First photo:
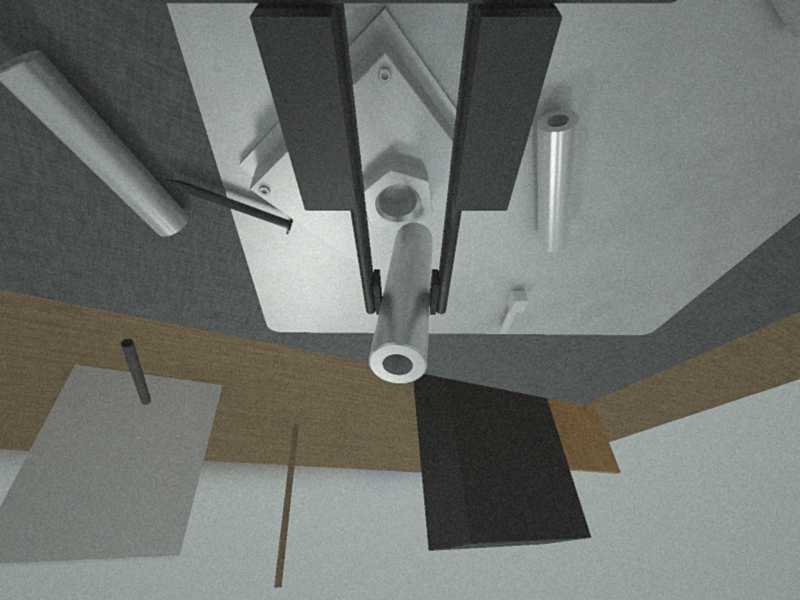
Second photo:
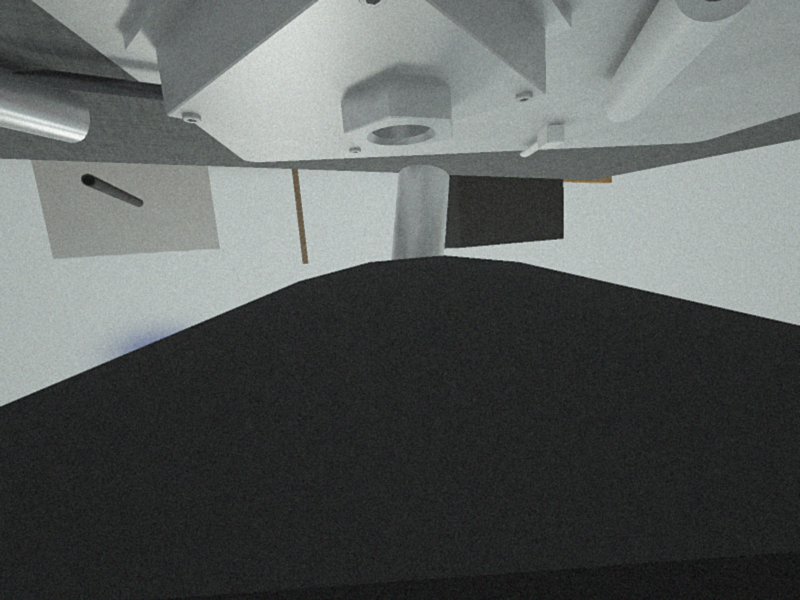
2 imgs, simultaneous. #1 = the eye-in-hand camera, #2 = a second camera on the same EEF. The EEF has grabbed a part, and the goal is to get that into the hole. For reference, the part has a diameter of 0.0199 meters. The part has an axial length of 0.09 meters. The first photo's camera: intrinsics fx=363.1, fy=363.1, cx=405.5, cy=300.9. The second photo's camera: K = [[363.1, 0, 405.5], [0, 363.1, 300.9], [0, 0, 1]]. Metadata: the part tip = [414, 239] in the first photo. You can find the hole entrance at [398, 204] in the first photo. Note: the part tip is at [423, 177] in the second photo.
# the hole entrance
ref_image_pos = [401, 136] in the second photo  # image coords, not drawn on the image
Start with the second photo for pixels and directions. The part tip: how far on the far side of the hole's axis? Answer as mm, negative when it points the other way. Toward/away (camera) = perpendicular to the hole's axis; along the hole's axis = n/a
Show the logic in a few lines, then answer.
The second photo: tip at [423, 177], hole at [401, 136]
The first photo: tip at [414, 239], hole at [398, 204]
Let g be the gap along the axis, d the offset away from the second photo's camera, and s the offset to the right in the second photo
s ≈ 7.2 mm
In the second photo it looks 15.2 mm out along the axis: 0.96 g + 0.26 d - 0.01 s = 15.2
In the first photo it looks 19.0 mm out along the axis: 0.62 g + 0.79 d + 0.02 s = 19.0
Solving: g = 12.0 mm, d = 14.5 mm
=> 14.5
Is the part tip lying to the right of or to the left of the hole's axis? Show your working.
Tip at [423, 177], hole at [401, 136]
Gap along the axis ≈ 11.7 mm
Pushed straight in, it lands at [421, 145]
Its miss has a component of 19.7 px to the right
Scale that way ≈ 2.74 px/mm
Offset = 19.7 / 2.74 = 7.2 mm
=> right
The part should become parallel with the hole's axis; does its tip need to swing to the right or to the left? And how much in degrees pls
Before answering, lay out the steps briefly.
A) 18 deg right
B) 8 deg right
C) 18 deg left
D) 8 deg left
Tip at [423, 177]
30 mm back along its center line: [417, 252]
If it were straight, that would be at [428, 254]
The difference has a component of 10.7 px to the left
At about 2.55 px/mm, that's 10.7 / 2.55 = 4.2 mm
Its back end leans asin(4.2 / 30) = 8° that way, so its tip points to the right
=> D
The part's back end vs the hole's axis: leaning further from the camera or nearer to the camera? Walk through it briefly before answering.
If it were straight, the part would be seen about 80° from end-on
It's seen about 65° from end-on
Its back end leans 80 - 65 = 15° nearer to the camera, so its tip points further from the camera
=> nearer
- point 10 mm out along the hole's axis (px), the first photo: [399, 216]
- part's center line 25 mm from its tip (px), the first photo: [410, 264]
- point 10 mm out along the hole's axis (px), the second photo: [403, 166]
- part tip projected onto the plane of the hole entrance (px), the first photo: [412, 224]
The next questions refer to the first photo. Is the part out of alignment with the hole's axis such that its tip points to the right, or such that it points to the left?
right
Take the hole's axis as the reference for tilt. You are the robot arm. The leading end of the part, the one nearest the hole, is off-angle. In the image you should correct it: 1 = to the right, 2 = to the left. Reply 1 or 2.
2
